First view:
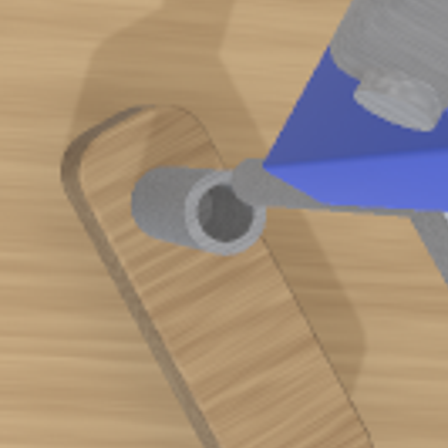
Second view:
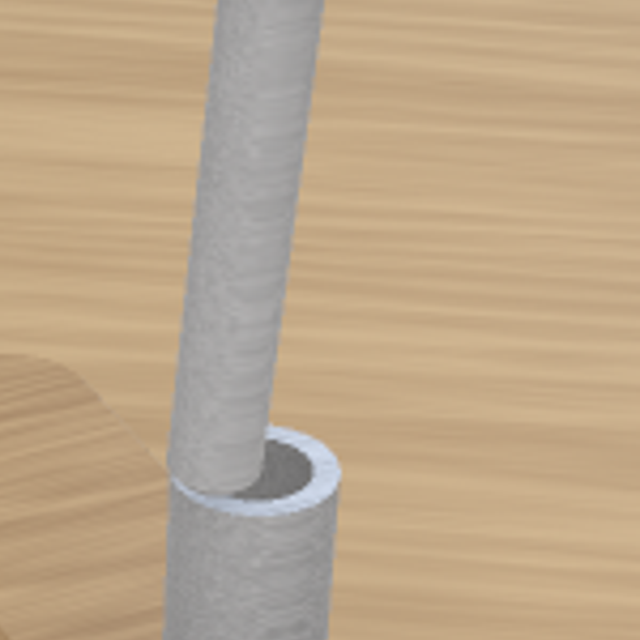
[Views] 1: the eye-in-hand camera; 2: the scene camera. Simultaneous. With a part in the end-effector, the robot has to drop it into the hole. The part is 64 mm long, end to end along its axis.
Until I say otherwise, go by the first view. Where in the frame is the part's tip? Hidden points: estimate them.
(251, 181)
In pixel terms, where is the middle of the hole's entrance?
(225, 212)
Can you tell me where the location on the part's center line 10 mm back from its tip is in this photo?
(279, 182)
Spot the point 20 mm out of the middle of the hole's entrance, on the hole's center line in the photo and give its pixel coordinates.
(289, 222)
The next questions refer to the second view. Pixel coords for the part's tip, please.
(212, 479)
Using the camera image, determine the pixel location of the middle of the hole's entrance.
(255, 469)
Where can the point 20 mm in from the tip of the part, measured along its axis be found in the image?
(241, 244)
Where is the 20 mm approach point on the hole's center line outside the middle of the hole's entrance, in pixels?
(269, 232)
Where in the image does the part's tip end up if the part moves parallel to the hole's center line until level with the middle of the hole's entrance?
(211, 501)
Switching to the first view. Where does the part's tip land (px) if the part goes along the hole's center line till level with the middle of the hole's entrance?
(245, 181)
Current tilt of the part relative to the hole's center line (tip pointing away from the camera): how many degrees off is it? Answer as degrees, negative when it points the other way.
4
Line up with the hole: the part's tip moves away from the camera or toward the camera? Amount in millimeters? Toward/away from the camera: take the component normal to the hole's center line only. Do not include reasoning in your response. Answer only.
toward, 2.6 mm
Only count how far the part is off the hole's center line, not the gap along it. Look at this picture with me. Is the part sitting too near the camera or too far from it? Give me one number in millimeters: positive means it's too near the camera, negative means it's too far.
-2.6 mm
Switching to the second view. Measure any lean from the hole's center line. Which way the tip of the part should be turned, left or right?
It should be turned to the right.
